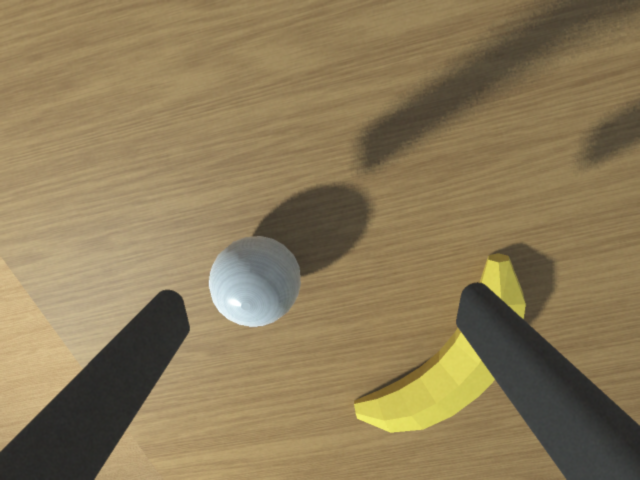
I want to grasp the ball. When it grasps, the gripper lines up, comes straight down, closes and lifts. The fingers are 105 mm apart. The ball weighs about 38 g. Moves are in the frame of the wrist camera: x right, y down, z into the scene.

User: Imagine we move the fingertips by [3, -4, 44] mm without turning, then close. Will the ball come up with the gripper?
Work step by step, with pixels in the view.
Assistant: Open fingertips: [232, 285] and [423, 280]
Their height above the table: 29 mm
Way in: a finger hits the ball at [221, 299].
Answer: No
